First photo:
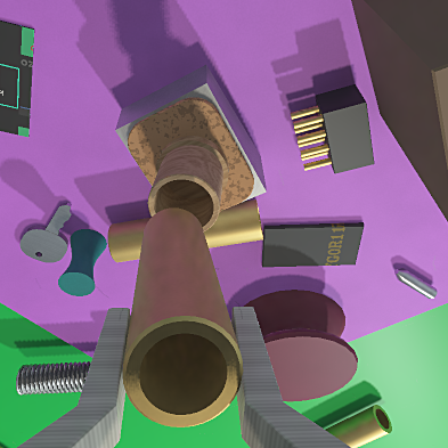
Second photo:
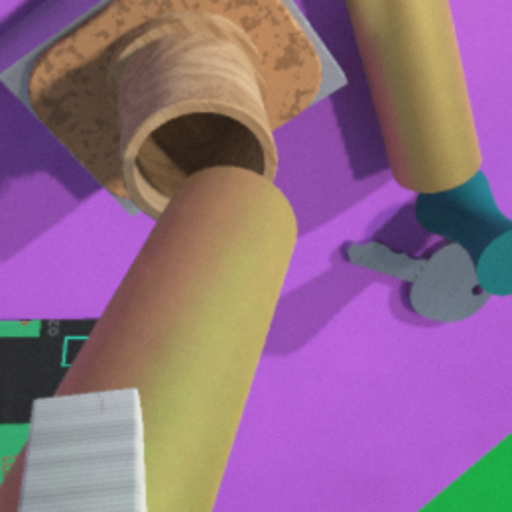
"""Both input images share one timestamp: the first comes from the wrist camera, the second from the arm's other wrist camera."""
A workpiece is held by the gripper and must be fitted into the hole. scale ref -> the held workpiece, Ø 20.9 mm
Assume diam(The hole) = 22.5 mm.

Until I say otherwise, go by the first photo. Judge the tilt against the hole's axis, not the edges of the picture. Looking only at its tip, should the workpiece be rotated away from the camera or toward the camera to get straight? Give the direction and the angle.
Toward the camera, 20.2°
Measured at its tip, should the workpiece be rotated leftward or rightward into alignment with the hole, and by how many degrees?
Rightward, 5.5°
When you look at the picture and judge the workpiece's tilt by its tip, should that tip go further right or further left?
The tip should go further right.
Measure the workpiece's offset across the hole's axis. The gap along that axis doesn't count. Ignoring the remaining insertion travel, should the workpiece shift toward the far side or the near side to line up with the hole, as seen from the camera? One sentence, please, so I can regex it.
It should shift toward the near side.
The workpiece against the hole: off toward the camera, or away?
away
